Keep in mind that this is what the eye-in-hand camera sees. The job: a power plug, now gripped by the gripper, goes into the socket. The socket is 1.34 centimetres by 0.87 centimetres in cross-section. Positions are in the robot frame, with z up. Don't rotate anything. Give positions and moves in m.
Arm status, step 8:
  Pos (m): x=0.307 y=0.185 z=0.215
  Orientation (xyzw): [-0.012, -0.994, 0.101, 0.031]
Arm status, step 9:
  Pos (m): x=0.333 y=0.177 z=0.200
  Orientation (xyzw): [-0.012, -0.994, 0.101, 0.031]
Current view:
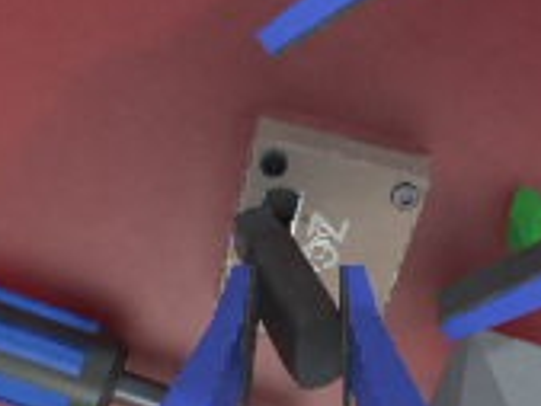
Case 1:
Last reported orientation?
[-0.012, -0.994, 0.101, 0.031]
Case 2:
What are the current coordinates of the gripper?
x=0.333 y=0.177 z=0.200
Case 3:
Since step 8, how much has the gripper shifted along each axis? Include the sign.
x=0.026 y=-0.008 z=-0.015
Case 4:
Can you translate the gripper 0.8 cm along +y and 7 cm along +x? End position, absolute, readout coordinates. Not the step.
x=0.403 y=0.185 z=0.200
